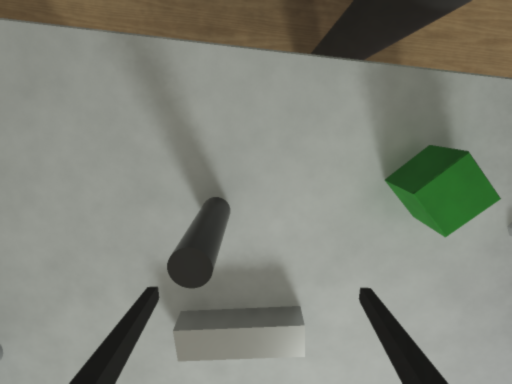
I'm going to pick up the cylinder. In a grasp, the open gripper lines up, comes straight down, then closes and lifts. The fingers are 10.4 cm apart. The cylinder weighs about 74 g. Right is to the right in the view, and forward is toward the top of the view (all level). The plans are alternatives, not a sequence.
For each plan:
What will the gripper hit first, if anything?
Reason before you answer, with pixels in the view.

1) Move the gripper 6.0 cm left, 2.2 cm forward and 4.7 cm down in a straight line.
Path of the gripper's tip: [258, 292] to [169, 218]
Height above the table: 15.1 cm to 10.4 cm
Nothing is in the way.
Answer: Nothing

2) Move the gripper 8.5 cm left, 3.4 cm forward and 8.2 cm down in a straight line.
Path of the gripper's tip: [258, 292] to [150, 188]
Height above the table: 15.1 cm to 6.9 cm
Nothing is in the way.
Answer: Nothing
